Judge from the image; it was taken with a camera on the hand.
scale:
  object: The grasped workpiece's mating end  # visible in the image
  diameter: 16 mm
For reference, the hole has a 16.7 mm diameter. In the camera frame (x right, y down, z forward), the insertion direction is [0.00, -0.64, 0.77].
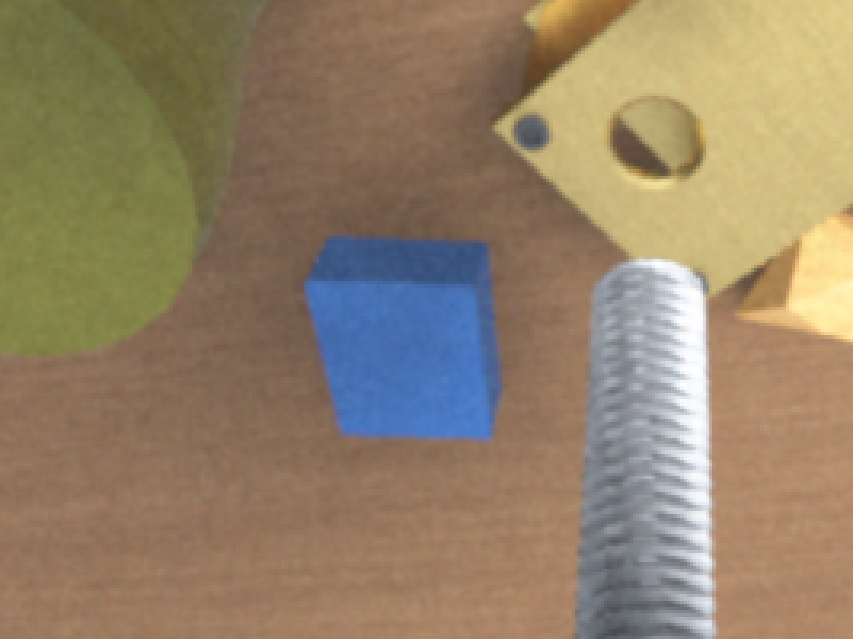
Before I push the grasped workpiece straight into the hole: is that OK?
No. Tilt the grasped workpiece's back end 12° closer to the camera, pivoting on its tip. Shift the grasped workpiece 4.9 mm farther from the camera. Then slide it straight in.
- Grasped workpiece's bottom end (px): (649, 293)
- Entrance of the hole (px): (654, 144)
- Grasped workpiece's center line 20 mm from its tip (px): (647, 411)
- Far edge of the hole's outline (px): (653, 183)
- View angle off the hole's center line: 29°
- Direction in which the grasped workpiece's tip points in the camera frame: [-0.01, -0.78, 0.62]
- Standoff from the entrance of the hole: 51.8 mm
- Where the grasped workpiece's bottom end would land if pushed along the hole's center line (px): (654, 119)
